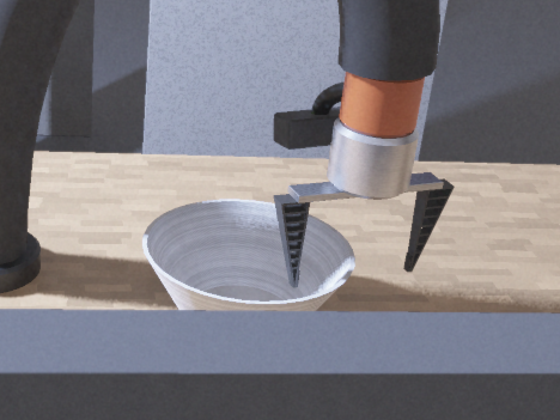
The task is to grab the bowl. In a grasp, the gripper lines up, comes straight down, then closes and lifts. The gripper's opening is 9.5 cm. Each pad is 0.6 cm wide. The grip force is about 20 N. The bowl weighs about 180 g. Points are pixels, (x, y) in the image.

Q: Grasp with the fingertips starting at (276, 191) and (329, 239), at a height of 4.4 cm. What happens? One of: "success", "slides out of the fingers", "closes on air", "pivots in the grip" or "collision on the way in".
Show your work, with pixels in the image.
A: Way in: clear.
Between the pads: nothing. They close 0.9 cm to the side of it.
Answer: closes on air
